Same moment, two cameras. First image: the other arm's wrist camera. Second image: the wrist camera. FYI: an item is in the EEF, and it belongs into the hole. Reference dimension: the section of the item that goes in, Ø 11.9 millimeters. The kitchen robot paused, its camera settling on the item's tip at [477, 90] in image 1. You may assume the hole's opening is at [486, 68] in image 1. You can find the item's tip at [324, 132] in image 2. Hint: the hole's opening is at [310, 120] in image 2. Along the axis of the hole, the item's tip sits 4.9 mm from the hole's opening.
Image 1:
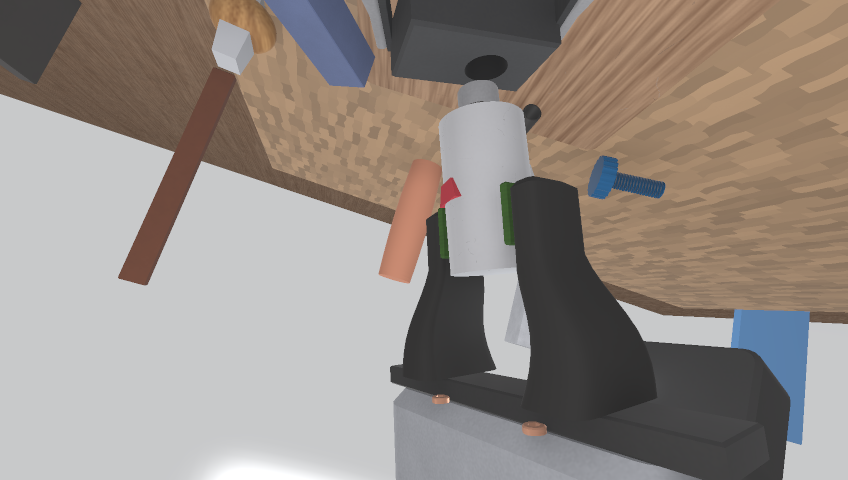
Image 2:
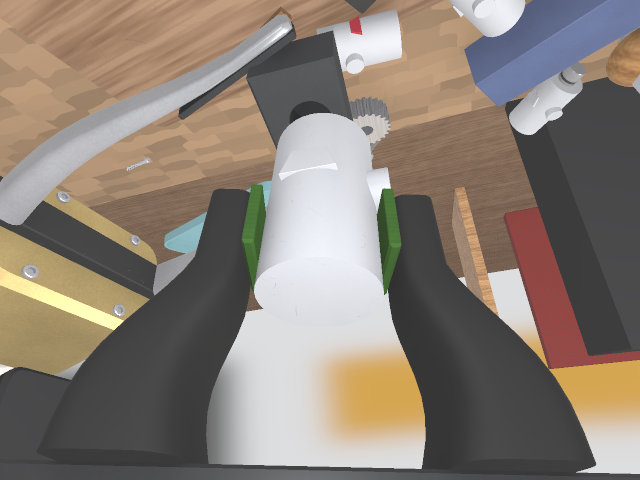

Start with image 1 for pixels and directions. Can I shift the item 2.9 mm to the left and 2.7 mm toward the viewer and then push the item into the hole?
Not yet. That move goes the wrong way. Move the item 2.9 mm to the right and 2.7 mm toward the viewer. Then guide it straight in.
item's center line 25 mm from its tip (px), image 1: [485, 172]
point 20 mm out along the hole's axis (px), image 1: [491, 134]
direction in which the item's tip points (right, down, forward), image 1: [-0.07, -0.98, 0.16]
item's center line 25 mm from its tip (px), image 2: [322, 194]
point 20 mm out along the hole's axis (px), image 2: [308, 166]
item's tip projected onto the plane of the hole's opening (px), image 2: [324, 122]
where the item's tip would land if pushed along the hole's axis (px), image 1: [476, 75]
